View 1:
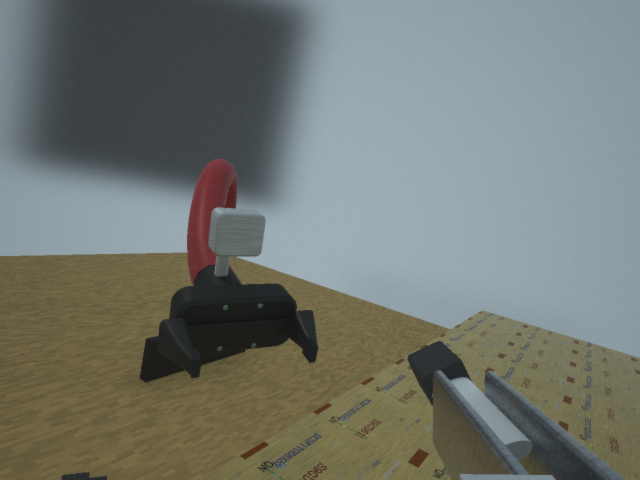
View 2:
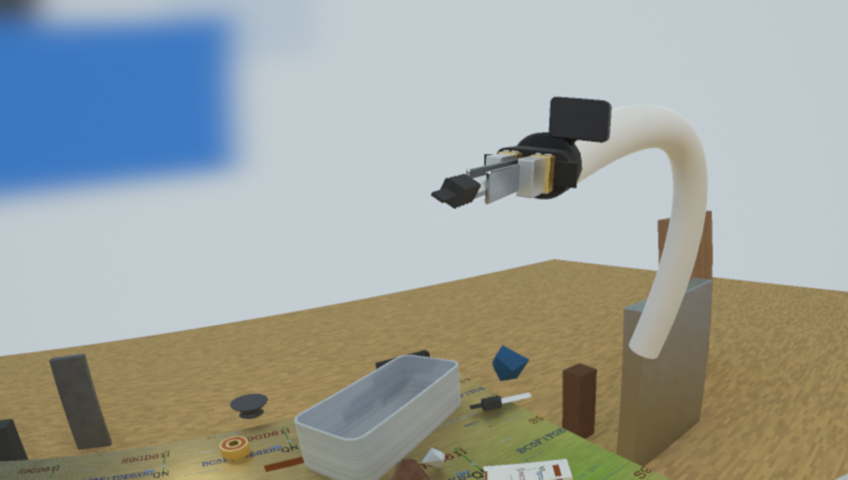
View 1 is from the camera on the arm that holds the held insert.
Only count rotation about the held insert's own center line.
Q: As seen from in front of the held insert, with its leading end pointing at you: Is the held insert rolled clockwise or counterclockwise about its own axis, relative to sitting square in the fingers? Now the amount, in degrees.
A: 25.6° clockwise

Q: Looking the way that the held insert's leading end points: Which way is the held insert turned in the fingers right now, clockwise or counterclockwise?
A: counterclockwise

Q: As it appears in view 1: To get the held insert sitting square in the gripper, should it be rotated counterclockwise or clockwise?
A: clockwise
